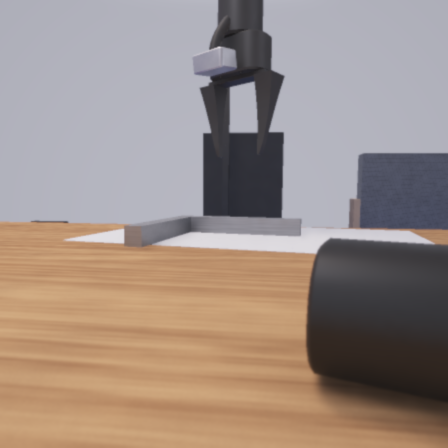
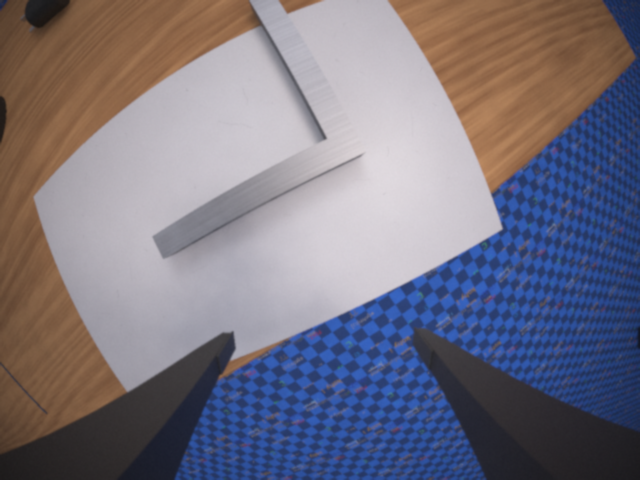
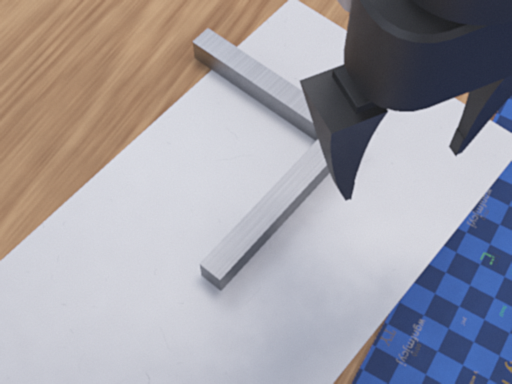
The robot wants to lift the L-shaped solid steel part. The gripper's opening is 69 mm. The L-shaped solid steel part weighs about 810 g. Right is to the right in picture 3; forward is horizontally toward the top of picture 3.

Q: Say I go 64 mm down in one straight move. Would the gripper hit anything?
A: No.
